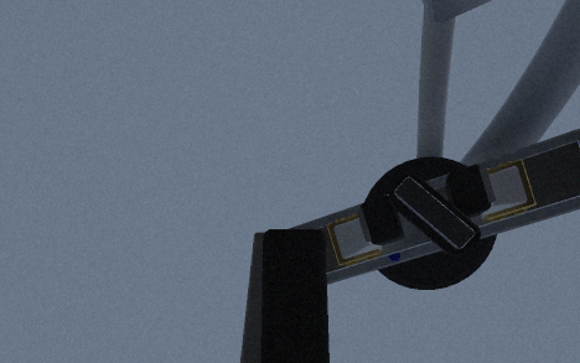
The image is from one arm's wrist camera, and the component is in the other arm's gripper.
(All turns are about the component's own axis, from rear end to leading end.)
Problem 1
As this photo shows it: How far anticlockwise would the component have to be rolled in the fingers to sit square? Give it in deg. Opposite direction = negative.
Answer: -30.7
